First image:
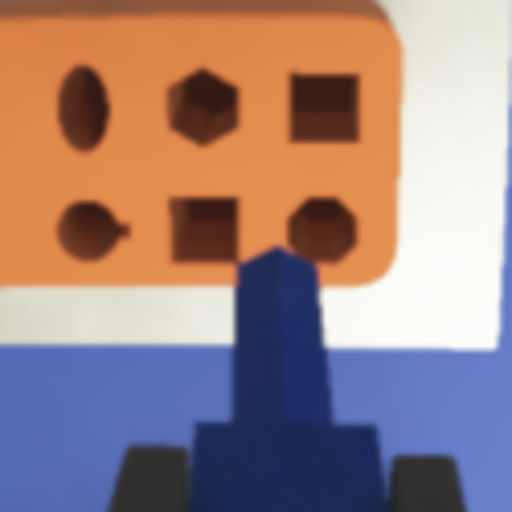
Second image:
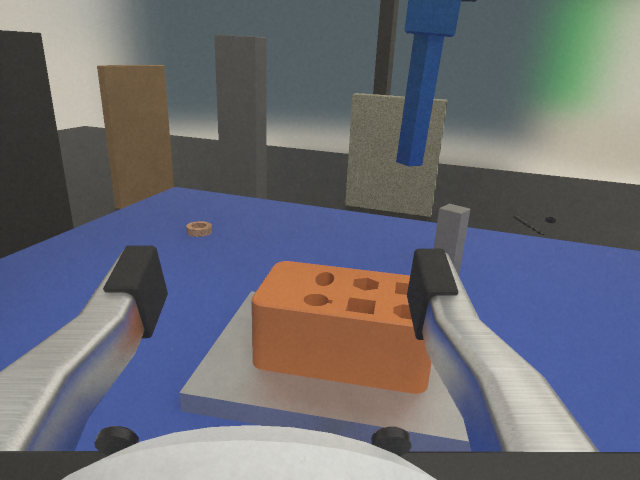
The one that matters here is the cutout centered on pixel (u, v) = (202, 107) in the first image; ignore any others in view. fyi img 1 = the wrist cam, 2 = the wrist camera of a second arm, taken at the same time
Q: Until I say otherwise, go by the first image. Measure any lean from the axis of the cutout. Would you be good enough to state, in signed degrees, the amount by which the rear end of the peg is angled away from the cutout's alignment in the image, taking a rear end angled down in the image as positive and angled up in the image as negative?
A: +7.2°
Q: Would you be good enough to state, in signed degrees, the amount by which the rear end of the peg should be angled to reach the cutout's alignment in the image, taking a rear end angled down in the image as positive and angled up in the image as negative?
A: -7.2°
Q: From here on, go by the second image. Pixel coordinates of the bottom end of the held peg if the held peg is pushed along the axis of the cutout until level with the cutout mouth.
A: (393, 299)
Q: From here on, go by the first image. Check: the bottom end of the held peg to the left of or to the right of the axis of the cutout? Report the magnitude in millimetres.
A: 16.2 mm right
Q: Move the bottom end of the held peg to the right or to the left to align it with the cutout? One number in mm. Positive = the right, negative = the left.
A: -16.2
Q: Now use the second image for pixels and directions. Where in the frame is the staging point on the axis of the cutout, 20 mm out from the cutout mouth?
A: (368, 251)
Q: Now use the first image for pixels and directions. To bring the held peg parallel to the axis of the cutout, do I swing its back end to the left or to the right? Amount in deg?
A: 2.1 degrees left
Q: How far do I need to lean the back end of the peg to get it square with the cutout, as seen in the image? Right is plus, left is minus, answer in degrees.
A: -2.1°
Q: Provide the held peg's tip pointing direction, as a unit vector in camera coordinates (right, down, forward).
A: [-0.04, -0.53, 0.85]
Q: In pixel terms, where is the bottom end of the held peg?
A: (276, 287)
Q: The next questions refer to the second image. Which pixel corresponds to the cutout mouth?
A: (365, 283)
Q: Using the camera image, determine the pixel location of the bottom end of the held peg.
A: (409, 161)
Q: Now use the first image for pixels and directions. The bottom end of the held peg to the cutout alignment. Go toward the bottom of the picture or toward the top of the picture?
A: up
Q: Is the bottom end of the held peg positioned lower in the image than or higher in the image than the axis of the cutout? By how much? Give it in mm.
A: 14.1 mm lower
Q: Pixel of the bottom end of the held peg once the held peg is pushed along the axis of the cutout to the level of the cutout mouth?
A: (285, 176)
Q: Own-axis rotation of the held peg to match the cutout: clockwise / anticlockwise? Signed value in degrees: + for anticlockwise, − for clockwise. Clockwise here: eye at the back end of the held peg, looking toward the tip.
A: 1.7
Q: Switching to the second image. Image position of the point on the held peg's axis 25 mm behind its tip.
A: (417, 108)
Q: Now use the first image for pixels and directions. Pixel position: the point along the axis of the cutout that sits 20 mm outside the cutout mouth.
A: (194, 126)
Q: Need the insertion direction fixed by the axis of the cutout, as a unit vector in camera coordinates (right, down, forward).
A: [0.00, -0.42, 0.91]
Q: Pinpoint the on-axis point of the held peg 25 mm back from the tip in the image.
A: (278, 365)
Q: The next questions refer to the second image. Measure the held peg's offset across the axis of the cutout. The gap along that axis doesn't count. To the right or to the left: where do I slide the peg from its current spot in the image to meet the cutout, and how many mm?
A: To the left, 16.0 mm
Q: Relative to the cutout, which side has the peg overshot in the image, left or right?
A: Right
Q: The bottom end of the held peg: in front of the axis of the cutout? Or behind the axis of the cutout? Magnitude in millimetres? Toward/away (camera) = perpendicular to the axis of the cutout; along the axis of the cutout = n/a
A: 14.3 mm in front
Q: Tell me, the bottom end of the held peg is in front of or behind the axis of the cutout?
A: in front
